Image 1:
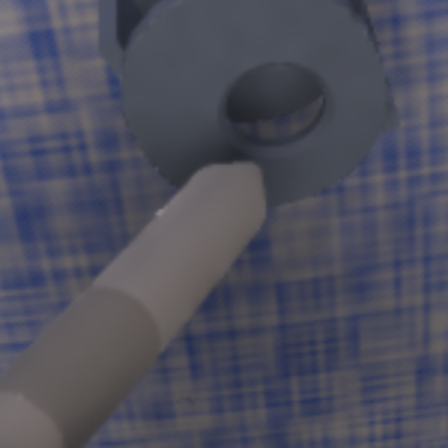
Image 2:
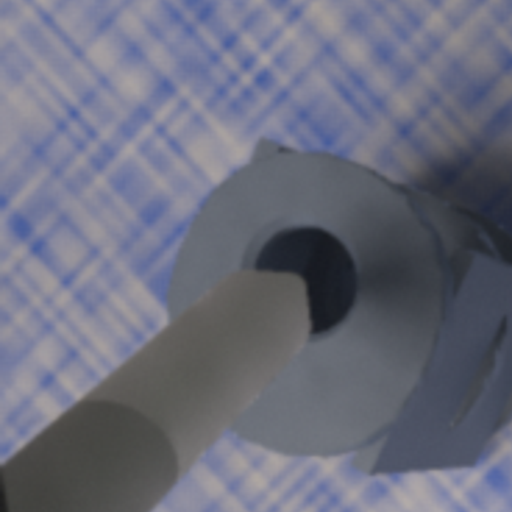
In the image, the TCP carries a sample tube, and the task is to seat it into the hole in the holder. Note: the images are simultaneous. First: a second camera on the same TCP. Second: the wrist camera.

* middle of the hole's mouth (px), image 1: (276, 111)
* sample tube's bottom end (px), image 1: (252, 172)
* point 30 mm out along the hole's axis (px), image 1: (297, 250)
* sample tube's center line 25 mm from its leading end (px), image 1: (182, 253)
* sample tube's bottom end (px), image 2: (293, 284)
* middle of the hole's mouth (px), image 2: (300, 278)
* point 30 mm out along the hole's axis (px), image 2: (157, 248)
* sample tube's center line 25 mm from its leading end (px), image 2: (206, 367)
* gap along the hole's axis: 10 mm
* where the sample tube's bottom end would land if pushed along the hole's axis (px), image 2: (335, 292)
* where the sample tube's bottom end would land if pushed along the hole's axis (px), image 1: (246, 128)

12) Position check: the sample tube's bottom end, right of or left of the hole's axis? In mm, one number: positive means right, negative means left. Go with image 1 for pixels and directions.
-5

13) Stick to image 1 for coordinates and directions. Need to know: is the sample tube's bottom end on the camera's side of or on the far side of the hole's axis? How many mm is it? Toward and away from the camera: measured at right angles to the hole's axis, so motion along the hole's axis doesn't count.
2 mm to the far side

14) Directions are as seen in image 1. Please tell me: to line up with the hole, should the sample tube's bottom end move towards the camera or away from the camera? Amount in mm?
2 mm towards

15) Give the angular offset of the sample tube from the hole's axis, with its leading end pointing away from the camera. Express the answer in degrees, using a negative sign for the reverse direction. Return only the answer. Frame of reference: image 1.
16.5

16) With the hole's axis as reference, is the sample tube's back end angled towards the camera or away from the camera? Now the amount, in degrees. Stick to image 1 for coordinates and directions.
16.5 degrees towards
